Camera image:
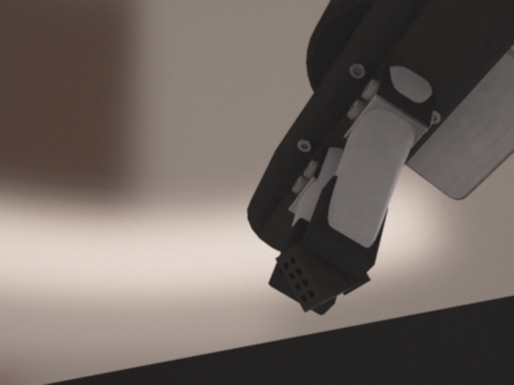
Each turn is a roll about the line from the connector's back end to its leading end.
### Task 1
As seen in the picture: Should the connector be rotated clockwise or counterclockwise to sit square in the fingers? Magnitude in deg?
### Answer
Counterclockwise, 10°
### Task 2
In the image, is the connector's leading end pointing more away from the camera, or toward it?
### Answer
Toward
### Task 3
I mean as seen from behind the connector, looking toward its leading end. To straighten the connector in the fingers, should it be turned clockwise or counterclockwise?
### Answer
Clockwise
